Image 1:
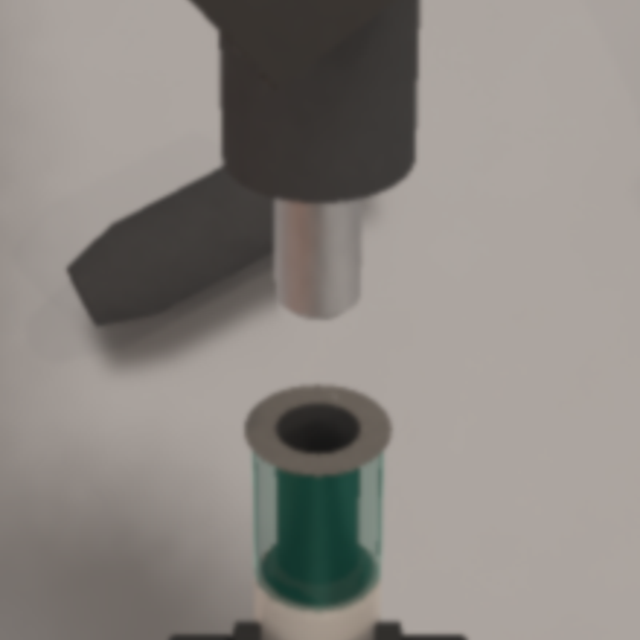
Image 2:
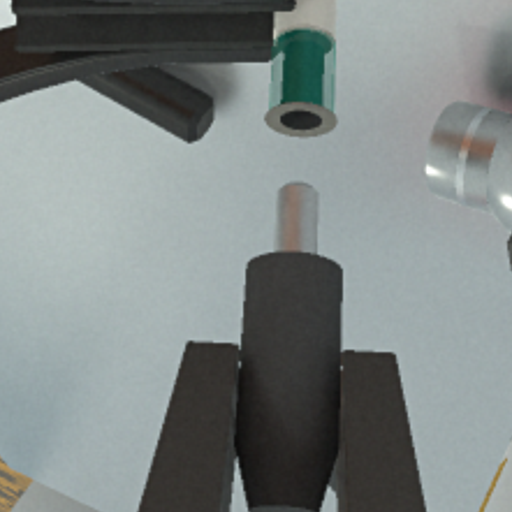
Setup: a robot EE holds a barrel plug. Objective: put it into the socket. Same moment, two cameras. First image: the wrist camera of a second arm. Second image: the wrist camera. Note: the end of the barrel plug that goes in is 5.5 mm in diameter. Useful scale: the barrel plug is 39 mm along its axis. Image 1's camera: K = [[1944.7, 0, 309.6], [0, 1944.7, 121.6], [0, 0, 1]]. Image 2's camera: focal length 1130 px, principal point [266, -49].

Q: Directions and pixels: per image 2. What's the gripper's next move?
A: It's lined up and straight, so push it straight in.
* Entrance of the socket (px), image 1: [318, 428]
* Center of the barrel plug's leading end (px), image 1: [318, 303]
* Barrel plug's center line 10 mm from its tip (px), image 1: [318, 168]
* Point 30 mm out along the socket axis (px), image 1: [319, 22]
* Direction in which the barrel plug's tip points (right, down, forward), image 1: [0.00, 0.88, 0.47]
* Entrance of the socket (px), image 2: [301, 120]
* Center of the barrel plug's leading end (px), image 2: [298, 188]
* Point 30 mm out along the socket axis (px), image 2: [291, 343]
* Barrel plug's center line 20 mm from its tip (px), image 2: [291, 342]
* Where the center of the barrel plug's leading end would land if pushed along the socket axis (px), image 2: [301, 120]
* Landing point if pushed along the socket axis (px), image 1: [318, 428]
